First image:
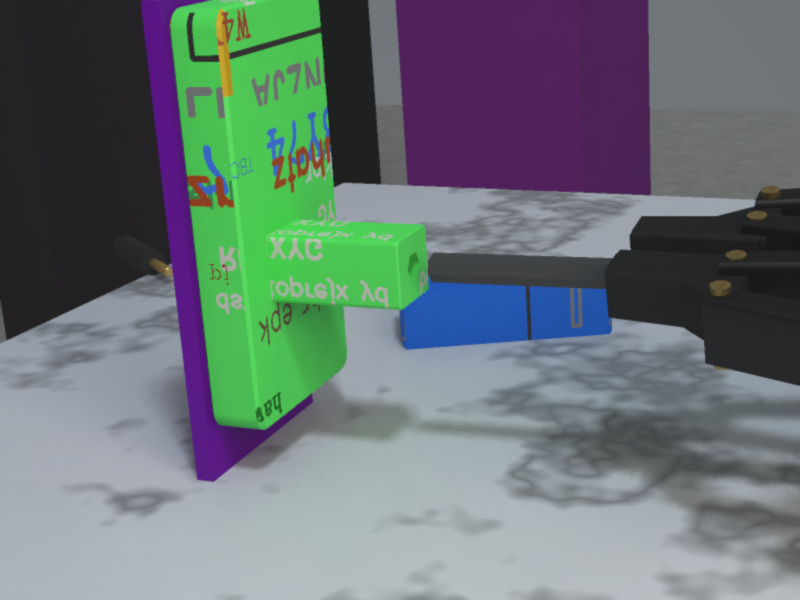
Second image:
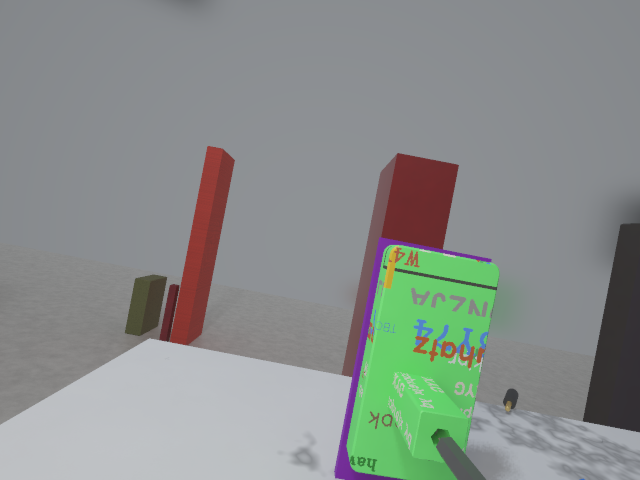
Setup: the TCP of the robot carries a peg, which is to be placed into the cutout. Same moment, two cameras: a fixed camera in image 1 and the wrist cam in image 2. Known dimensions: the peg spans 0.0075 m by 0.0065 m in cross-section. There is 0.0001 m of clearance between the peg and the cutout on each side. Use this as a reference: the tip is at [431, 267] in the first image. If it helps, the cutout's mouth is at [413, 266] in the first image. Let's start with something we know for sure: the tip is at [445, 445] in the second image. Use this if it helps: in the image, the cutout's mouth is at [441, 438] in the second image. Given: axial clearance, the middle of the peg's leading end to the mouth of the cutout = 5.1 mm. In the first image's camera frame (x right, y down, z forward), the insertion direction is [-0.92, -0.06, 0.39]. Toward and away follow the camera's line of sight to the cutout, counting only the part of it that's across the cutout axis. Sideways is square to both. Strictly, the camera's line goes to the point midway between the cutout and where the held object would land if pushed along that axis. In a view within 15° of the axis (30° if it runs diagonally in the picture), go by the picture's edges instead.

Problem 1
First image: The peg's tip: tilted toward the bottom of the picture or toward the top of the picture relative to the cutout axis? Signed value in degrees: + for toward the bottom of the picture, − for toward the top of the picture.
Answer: +0.9
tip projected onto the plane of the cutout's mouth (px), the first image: [412, 266]
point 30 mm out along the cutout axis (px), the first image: [527, 272]
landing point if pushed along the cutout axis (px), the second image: [439, 437]
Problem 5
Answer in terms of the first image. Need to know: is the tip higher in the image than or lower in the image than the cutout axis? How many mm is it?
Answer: higher, 0.1 mm
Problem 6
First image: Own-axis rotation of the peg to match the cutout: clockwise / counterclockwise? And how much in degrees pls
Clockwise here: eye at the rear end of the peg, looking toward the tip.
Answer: clockwise, 10.2°
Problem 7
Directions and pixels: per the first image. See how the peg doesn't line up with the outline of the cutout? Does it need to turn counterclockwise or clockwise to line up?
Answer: clockwise
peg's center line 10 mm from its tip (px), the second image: [460, 464]
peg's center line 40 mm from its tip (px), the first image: [589, 272]
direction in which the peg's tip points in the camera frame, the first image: [-0.94, -0.04, 0.34]
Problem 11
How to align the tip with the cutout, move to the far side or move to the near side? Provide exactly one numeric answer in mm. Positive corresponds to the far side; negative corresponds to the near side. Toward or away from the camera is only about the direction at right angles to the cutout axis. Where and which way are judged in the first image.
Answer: +0.7
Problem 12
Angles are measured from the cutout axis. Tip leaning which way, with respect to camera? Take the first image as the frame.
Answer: Toward the camera.
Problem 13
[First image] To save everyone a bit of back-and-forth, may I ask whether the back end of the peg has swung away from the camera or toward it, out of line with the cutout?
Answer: Away
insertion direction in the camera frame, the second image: [-0.05, -0.01, 1.00]
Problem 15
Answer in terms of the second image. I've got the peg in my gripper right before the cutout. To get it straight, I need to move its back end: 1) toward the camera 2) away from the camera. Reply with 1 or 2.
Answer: 1
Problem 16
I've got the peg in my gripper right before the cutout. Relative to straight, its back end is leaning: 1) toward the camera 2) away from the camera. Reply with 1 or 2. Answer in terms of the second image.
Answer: 2
